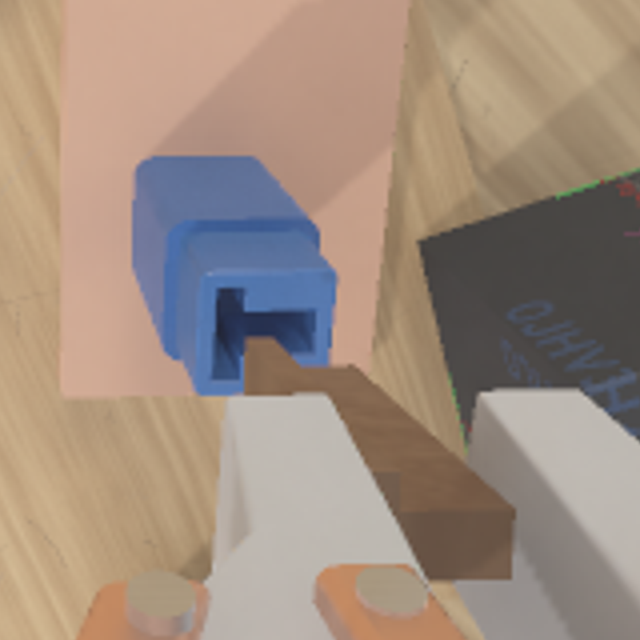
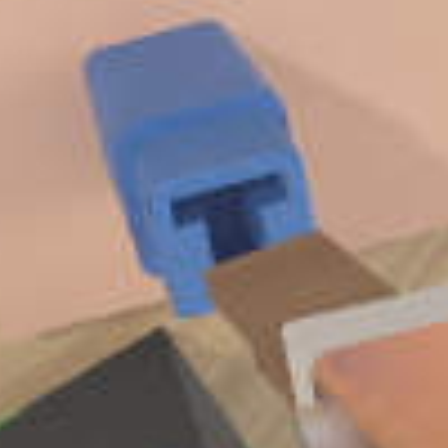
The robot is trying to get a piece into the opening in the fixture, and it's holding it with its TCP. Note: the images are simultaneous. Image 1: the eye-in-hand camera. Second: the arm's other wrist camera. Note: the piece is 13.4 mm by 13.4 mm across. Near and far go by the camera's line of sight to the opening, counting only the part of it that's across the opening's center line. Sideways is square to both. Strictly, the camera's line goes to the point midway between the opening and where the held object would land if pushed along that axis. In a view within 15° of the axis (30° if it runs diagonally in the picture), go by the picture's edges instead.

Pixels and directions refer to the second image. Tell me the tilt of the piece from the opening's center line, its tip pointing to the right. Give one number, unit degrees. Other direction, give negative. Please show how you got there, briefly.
Tip at [271, 303]
10 mm back along its center line: [313, 345]
If it were straight, that would be at [297, 352]
The difference has a component of 18.2 px to the right
At about 10.13 px/mm, that's 18.2 / 10.13 = 1.8 mm
Its tail end leans asin(1.8 / 10) = 10° that way, so its tip points to the left
Answer: -10
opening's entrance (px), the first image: [265, 334]
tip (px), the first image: [298, 391]
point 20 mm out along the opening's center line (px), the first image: [308, 406]
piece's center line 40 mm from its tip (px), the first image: [423, 532]
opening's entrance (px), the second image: [237, 237]
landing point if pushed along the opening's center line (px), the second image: [237, 238]
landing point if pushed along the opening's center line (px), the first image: [265, 334]
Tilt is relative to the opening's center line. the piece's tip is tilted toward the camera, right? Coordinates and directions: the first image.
no
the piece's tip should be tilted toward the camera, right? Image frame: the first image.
yes
